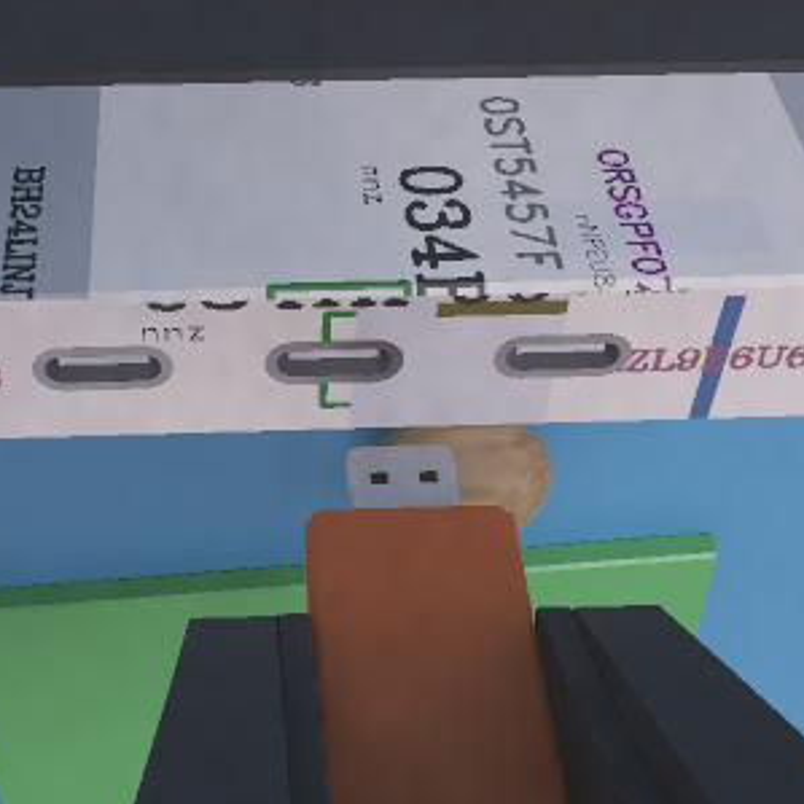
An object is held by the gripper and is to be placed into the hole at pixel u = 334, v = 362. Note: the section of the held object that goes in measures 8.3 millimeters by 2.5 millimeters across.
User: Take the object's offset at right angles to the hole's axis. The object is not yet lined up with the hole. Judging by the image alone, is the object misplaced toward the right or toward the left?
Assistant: Toward the right
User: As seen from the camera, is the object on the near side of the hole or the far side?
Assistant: far
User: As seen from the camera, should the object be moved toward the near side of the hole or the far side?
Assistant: near
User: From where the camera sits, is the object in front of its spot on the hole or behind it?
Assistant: behind
